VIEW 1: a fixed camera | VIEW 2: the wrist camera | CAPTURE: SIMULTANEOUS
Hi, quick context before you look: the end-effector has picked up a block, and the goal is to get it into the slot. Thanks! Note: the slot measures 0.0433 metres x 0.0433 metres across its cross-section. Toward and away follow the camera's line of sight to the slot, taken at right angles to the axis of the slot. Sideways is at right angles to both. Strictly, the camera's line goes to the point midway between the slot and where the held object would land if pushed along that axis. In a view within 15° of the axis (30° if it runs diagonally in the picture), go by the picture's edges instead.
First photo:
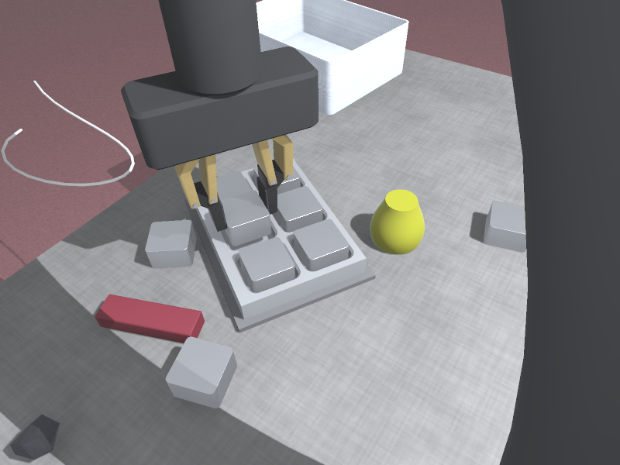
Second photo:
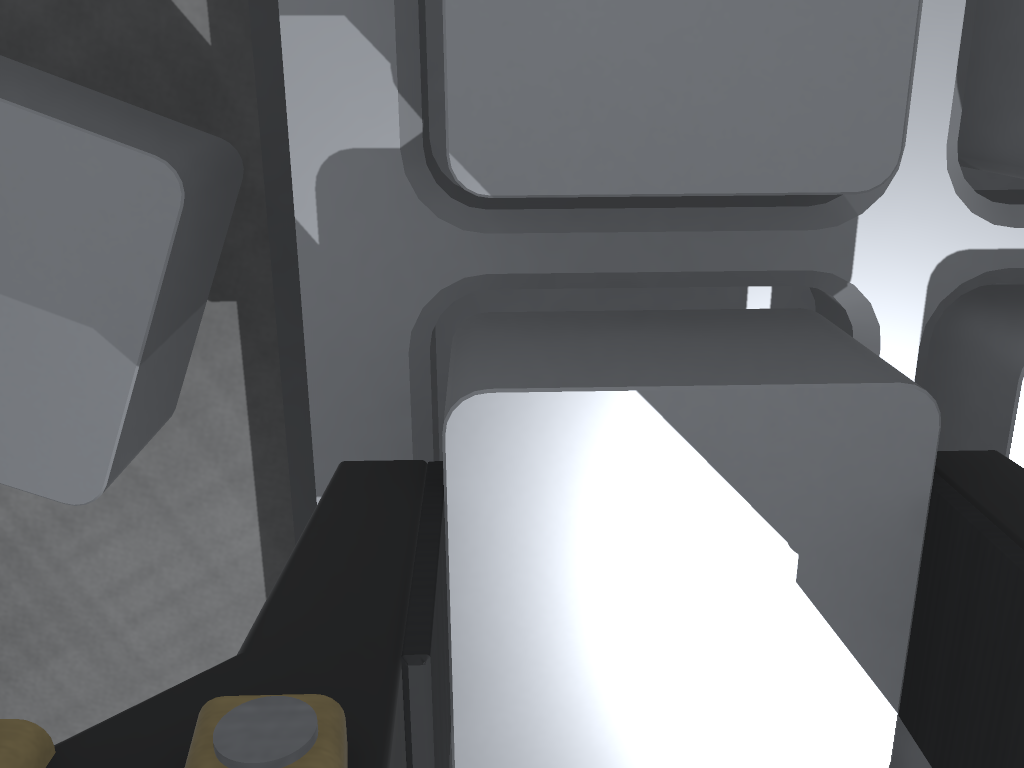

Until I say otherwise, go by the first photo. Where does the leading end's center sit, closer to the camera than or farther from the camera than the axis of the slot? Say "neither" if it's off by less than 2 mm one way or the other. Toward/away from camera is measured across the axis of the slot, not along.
neither
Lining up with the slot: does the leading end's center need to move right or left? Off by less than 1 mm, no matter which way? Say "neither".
neither
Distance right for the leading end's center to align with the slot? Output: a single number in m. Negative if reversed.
0.001
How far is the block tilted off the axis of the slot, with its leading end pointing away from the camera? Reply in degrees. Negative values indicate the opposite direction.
0
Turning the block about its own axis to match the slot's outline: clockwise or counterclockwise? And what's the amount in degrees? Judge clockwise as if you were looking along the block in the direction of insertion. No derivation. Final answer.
0°
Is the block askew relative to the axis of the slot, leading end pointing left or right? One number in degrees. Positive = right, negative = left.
0
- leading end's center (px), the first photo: [246, 226]
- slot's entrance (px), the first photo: [246, 227]
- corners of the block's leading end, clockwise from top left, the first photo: [220, 220], [258, 208], [272, 233], [233, 247]
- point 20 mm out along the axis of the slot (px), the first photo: [244, 211]
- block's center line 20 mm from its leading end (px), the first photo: [243, 211]
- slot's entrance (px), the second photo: [640, 494]
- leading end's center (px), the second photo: [637, 486]
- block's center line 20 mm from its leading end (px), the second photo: [674, 585]
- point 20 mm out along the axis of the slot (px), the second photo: [677, 594]
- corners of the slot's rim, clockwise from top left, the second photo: [426, 294], [867, 289], [824, 665], [439, 674]
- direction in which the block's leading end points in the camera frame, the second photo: [-0.03, -0.31, 0.95]
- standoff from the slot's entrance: 0.000 m
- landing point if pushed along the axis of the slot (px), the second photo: [636, 485]
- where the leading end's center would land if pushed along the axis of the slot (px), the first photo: [246, 227]
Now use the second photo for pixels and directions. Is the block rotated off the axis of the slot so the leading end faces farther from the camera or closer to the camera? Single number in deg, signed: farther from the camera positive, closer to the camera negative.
0
